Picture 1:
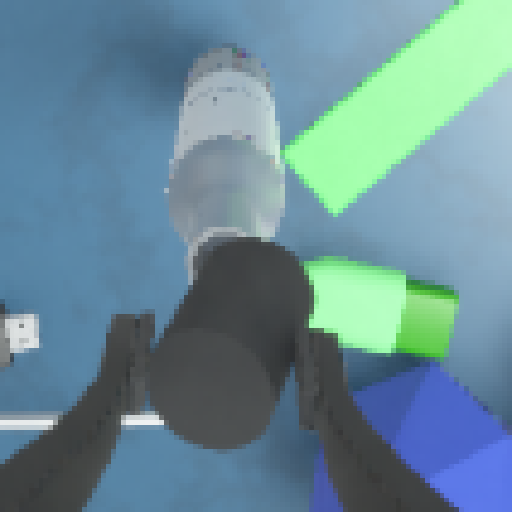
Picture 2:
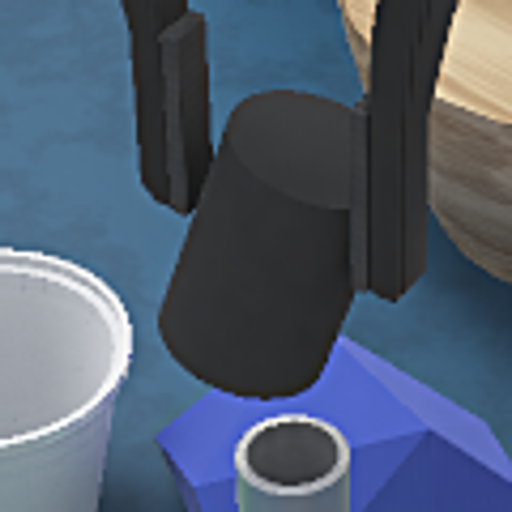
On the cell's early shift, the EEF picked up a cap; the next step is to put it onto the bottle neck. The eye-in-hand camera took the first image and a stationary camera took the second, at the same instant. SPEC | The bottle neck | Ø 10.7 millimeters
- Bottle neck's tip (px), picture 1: (224,263)
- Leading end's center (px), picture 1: (257,290)
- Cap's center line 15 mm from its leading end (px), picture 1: (226,354)
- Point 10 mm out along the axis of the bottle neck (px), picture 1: (223,289)
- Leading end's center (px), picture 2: (241,341)
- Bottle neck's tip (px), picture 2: (292,453)
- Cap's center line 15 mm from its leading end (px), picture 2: (289,216)
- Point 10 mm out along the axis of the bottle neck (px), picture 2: (289,374)
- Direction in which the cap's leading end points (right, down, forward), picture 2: [-0.32, 0.69, 0.65]
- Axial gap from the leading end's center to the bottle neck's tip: 12.7 mm
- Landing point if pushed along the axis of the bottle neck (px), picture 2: (246,442)
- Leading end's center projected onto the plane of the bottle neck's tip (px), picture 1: (256,257)
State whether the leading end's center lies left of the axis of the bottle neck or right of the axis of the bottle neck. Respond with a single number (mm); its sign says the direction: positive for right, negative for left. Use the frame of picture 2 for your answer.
-4.2
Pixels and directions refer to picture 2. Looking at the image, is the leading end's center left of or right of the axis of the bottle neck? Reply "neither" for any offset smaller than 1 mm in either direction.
Left
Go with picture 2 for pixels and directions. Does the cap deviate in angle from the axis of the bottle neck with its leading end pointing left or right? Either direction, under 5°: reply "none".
Left
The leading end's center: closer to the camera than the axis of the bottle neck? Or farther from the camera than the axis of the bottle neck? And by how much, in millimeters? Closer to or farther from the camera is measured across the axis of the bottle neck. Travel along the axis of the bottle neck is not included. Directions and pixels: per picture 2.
1.7 mm farther
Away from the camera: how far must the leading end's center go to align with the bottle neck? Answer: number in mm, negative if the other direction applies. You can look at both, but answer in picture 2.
-1.7
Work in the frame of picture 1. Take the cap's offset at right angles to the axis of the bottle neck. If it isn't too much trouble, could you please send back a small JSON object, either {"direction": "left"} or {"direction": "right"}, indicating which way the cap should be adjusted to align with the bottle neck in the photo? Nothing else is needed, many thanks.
{"direction": "left"}
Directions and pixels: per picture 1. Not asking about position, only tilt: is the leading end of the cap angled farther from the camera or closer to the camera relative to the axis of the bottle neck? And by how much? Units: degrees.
10° closer
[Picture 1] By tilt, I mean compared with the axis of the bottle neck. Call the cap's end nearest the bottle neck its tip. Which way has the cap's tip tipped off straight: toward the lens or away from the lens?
Toward the lens, by 10°.
